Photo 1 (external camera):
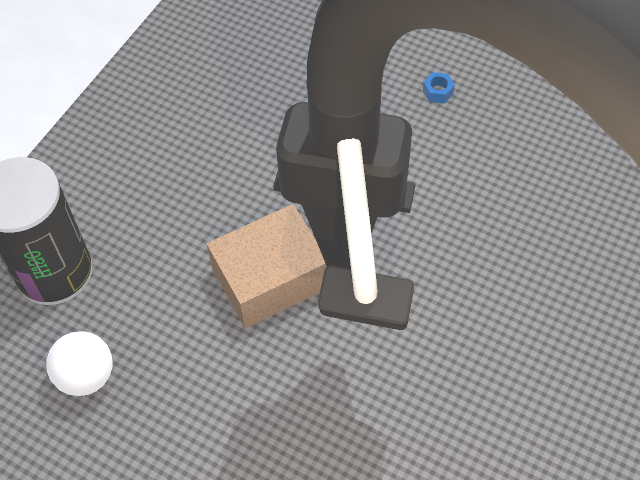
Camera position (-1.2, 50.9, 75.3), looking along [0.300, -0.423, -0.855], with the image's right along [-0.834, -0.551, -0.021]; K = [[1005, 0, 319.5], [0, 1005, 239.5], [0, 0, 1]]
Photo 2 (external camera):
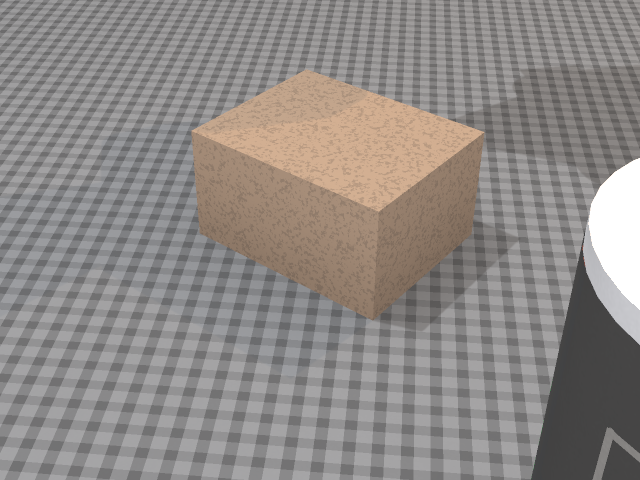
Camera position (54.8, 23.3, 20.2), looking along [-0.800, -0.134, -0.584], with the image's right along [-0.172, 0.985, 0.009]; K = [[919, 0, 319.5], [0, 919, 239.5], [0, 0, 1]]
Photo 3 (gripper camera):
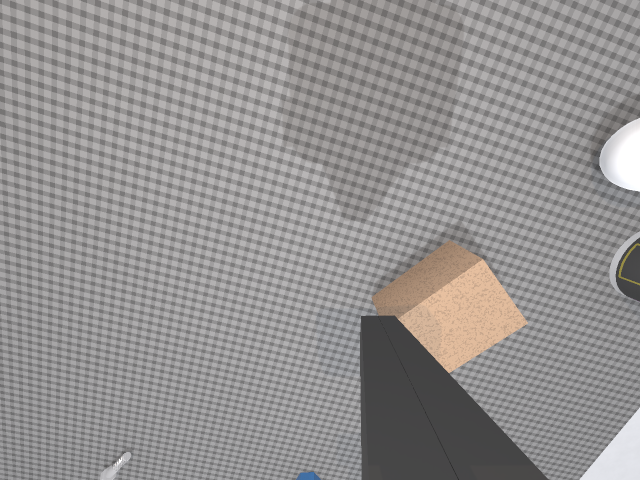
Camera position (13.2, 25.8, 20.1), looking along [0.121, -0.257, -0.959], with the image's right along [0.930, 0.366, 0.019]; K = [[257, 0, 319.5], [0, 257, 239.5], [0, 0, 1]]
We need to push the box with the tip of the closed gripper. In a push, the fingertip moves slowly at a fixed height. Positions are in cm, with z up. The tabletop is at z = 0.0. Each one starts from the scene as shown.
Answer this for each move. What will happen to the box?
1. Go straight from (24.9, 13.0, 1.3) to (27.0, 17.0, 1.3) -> It slides, and turns counterclockwise by about 20° (seen from above).
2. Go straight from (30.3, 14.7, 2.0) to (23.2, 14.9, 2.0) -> It slides, and turns clockwise by about 40° (seen from above).
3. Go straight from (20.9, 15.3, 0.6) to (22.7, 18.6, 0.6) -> It slides, and turns clockwise by about 25° (seen from above).
